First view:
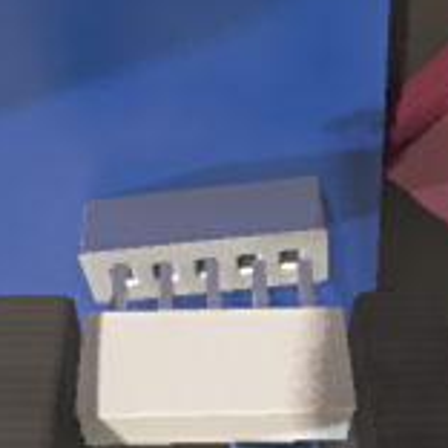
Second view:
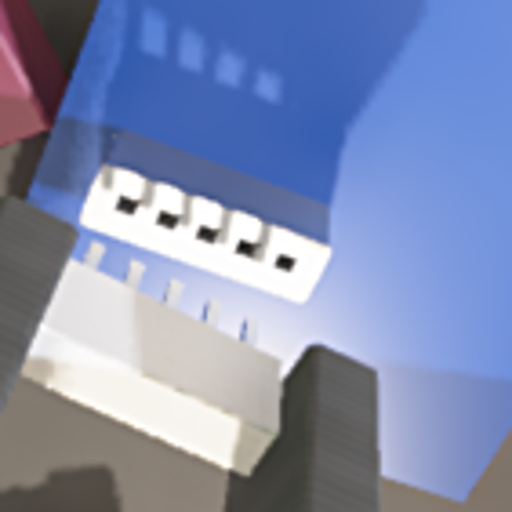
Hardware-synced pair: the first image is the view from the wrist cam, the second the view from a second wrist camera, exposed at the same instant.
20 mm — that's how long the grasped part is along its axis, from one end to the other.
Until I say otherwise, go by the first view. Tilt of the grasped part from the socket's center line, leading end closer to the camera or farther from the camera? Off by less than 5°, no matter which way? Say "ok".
ok
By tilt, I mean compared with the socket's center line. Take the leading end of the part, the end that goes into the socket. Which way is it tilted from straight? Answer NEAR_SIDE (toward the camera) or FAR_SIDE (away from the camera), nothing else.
NEAR_SIDE
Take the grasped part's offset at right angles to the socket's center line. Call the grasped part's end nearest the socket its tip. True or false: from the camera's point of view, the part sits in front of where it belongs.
True
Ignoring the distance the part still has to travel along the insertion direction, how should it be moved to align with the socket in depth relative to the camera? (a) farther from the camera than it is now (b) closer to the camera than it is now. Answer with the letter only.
a
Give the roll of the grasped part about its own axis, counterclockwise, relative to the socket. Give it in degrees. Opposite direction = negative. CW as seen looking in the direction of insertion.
-7.2
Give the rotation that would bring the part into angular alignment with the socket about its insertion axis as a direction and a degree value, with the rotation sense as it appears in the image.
anticlockwise 7.2 deg
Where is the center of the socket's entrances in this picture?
(205, 267)
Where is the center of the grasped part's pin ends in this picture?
(212, 265)
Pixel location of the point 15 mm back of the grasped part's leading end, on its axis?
(215, 381)
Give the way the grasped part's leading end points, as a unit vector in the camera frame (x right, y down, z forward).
[-0.03, -0.84, 0.55]
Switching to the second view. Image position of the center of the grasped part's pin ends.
(174, 286)
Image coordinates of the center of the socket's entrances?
(206, 235)
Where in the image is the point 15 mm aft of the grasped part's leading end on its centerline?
(154, 369)
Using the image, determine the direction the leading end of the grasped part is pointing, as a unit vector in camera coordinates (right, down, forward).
[-0.04, -0.32, 0.95]
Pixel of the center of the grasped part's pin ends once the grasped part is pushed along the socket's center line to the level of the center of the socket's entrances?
(180, 263)
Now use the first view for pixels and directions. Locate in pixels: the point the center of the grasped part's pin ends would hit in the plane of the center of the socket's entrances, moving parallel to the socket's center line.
(212, 236)
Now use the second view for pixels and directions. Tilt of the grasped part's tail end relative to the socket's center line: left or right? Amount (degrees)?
0.6° right
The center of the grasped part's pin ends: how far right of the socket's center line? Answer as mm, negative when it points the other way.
-2
